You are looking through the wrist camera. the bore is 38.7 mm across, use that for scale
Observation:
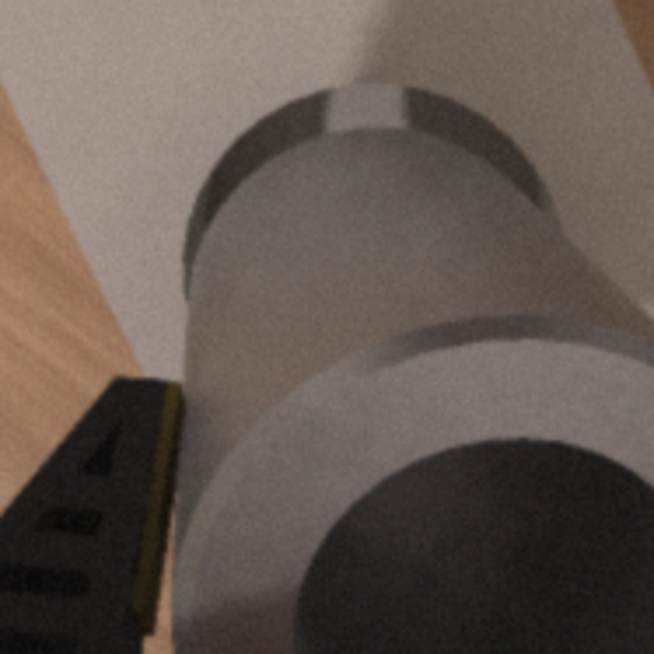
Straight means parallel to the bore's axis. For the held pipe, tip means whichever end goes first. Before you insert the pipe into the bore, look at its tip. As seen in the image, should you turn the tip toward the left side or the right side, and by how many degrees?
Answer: The right side, 5 degrees
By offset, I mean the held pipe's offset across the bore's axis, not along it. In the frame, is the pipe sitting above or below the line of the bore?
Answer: Below
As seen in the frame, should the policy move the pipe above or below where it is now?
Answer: Above
